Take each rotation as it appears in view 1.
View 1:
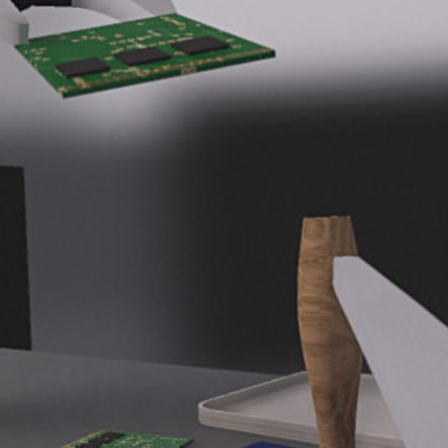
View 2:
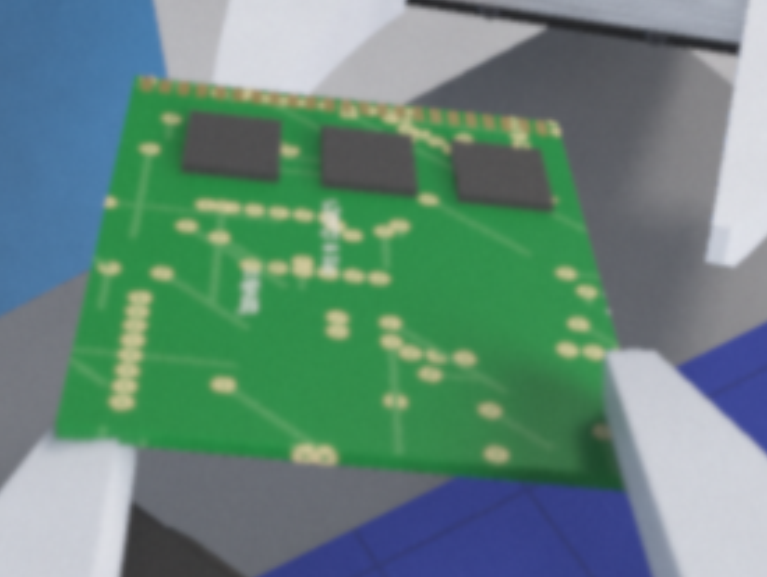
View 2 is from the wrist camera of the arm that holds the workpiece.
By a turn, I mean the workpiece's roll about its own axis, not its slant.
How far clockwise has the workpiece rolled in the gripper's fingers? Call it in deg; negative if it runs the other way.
-11
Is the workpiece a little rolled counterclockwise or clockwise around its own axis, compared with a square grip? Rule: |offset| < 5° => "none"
counterclockwise
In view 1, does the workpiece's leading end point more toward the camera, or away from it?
toward
